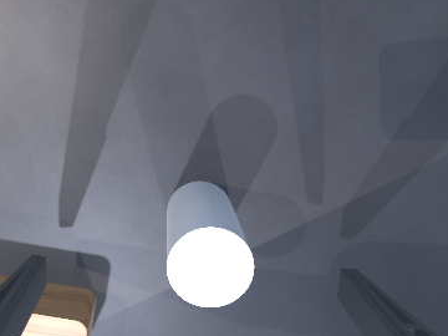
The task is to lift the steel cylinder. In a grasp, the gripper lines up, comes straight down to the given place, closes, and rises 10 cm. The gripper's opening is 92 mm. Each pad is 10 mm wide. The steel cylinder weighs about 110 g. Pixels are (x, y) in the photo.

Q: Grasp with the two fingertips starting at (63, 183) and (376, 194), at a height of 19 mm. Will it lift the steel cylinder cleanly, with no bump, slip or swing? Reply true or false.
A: false
